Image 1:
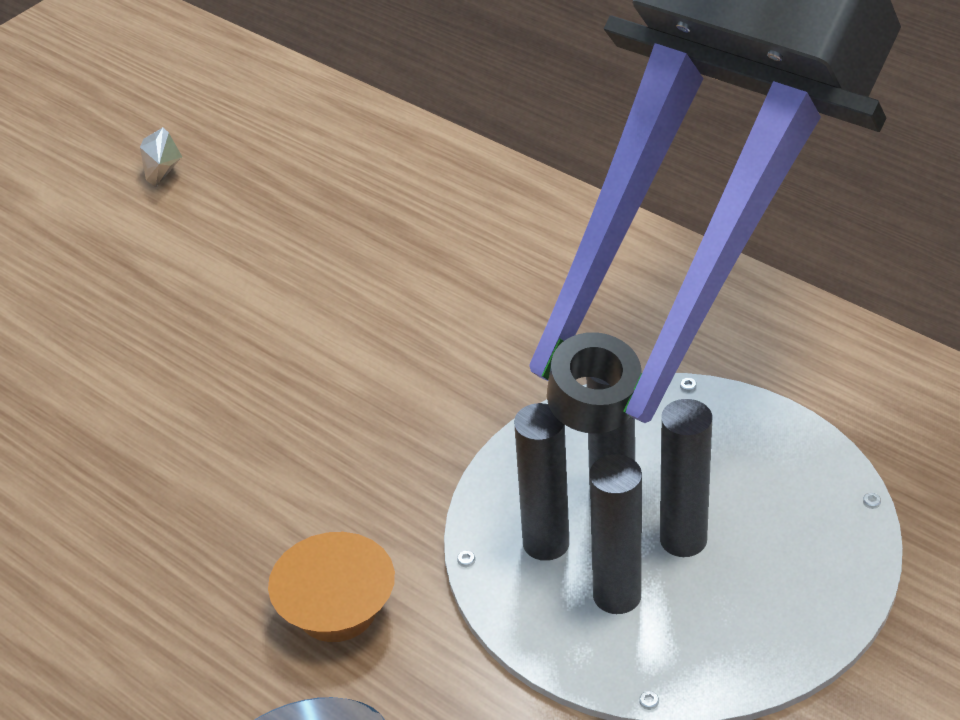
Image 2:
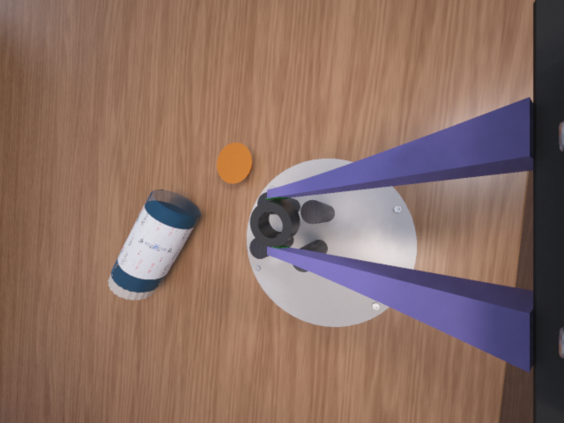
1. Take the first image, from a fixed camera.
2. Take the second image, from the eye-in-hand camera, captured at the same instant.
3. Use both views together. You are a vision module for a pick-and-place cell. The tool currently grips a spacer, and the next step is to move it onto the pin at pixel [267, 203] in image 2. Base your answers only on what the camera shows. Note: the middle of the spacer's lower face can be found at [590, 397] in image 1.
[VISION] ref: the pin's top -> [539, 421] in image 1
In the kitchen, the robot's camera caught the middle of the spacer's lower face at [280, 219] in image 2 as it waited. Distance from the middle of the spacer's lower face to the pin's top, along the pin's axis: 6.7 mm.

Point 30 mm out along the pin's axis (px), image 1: [535, 357]
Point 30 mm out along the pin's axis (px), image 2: [248, 200]
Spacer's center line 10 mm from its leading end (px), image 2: [274, 222]
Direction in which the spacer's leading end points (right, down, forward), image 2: [0.41, -0.19, 0.89]
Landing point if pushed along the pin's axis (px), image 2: [283, 219]
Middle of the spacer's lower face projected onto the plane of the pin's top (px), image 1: [591, 411]

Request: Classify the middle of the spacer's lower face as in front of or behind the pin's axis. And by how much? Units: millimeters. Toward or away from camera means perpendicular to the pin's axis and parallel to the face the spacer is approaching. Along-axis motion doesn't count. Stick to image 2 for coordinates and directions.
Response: In front, 13.9 mm

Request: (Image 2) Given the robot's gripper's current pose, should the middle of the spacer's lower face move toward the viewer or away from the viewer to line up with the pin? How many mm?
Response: Away, 13.9 mm

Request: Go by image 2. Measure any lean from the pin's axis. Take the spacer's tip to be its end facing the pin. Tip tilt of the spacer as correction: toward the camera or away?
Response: As correction, the tip should be tilted 3° away from the camera.

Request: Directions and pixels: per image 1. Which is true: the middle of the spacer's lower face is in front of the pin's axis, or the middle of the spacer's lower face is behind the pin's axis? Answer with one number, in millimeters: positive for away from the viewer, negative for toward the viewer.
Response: +3.6
